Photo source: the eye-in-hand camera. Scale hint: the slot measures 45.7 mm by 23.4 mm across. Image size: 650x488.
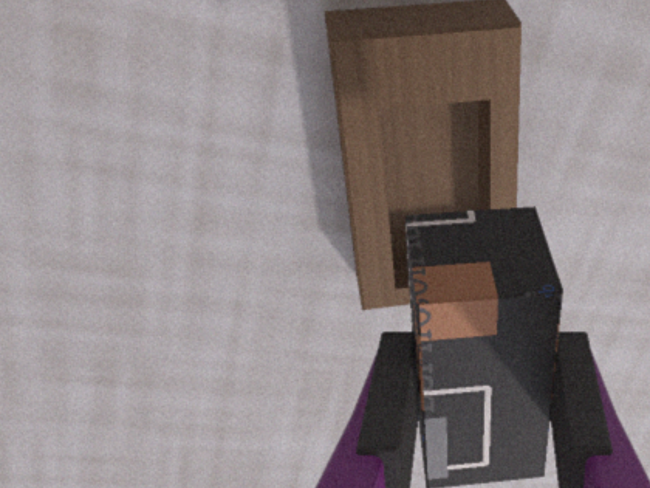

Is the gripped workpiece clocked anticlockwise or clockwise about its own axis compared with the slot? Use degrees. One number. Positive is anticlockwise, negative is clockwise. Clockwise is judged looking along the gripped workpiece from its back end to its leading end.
-1
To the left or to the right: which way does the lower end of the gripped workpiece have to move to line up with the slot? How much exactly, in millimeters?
right, 1.1 mm
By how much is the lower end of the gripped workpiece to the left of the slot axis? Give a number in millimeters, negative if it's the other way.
1.1
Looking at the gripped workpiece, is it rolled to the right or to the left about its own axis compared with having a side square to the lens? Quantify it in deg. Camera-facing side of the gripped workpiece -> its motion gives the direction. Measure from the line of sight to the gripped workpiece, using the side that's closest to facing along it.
right, 9 degrees
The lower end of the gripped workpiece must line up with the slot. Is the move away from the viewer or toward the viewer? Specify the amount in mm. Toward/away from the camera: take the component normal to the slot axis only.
away, 2.6 mm
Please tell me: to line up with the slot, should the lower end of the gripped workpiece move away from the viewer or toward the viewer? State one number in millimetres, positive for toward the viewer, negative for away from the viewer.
-2.6
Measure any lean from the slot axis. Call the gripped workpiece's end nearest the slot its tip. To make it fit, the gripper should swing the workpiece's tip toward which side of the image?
Left
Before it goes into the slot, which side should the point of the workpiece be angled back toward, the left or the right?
It should be angled back toward the left.
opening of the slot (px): (439, 200)
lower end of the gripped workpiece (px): (470, 310)
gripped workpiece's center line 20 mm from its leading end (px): (485, 387)
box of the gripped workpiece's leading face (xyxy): [404, 205, 535, 398]
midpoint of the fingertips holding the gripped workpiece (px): (484, 373)
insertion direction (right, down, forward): [-0.21, -0.63, 0.75]
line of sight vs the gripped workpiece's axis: 41 degrees
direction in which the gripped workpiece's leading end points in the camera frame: [-0.14, -0.68, 0.72]
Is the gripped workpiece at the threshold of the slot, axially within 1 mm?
no
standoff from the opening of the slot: 44.0 mm
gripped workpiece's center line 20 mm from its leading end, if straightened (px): (493, 382)
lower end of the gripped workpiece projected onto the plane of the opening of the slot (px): (431, 192)
